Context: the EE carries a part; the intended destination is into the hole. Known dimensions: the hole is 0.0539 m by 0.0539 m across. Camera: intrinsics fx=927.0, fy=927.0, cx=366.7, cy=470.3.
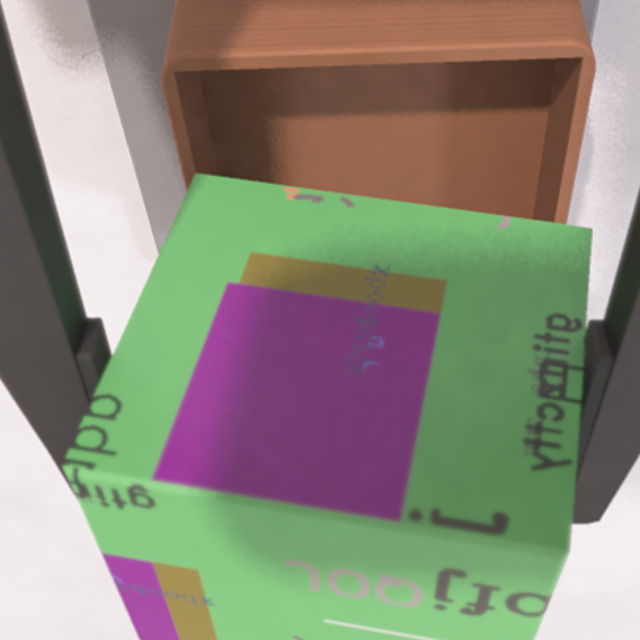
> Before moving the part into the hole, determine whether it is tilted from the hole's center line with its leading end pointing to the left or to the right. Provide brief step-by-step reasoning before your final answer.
Leading end at (384, 335)
30 mm back along its center line: (345, 496)
If it were straight, that would be at (390, 500)
The difference has a component of 44.0 px to the left
At about 7.42 px/mm, that's 44.0 / 7.42 = 5.9 mm
Its rear end leans asin(5.9 / 30) = 11° that way, so its leading end points to the right
So: Right
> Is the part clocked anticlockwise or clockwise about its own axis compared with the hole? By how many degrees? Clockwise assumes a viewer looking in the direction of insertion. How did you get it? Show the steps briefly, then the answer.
Across its leading end, its midline runs from (223, 310) to (550, 360)
Matched to the hole, that would run from (224, 316) to (552, 354)
So it's rolled about 3° clockwise
So: Clockwise, 3°
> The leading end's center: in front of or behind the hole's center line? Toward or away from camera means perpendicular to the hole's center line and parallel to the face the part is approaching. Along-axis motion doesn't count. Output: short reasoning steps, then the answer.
Leading end at (384, 335), hole at (381, 224)
Gap along the axis ≈ 15.8 mm
Pushed straight in, it lands at (381, 262)
Its miss has a component of 38.0 px away from the viewer
Scale that way ≈ 4.82 px/mm
Offset = 38.0 / 4.82 = 7.9 mm
So: Behind
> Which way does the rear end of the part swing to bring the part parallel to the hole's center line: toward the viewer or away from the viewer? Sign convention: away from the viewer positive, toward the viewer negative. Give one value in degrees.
1
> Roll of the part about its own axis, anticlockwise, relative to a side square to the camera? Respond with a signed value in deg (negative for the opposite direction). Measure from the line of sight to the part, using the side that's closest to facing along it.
7
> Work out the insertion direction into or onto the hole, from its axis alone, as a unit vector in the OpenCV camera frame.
[-0.02, -0.83, 0.56]
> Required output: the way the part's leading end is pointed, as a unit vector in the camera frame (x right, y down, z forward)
[0.18, -0.81, 0.56]
